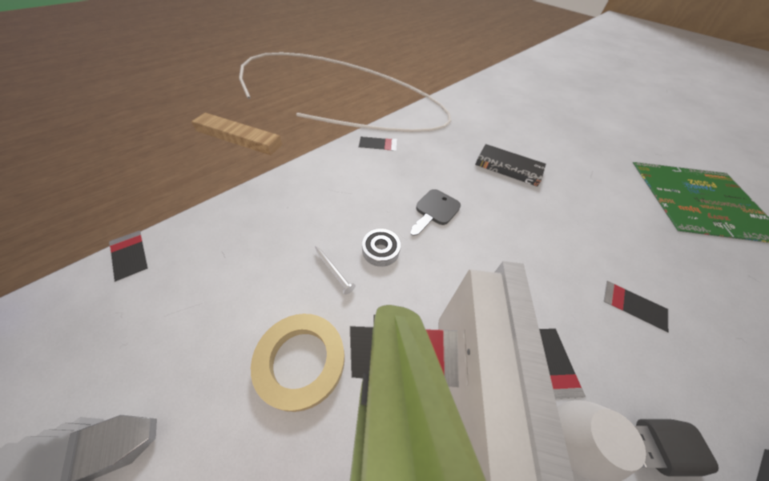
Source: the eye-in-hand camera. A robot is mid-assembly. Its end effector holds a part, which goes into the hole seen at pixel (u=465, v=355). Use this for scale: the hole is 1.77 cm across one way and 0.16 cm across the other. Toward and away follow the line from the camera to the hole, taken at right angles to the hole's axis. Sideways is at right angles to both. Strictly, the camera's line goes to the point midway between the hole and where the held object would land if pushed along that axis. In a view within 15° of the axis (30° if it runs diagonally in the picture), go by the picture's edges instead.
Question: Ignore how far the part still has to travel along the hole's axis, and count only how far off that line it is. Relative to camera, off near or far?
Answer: Near
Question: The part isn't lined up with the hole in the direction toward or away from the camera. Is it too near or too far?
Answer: Too near
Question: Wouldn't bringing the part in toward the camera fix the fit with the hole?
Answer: No
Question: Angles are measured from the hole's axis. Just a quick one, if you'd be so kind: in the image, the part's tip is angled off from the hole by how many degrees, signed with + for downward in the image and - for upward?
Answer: -4°
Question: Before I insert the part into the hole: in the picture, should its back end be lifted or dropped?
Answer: Lifted
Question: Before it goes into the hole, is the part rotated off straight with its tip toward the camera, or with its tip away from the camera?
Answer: It's rotated with its tip toward the camera.
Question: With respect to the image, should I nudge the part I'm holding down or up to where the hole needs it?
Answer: up
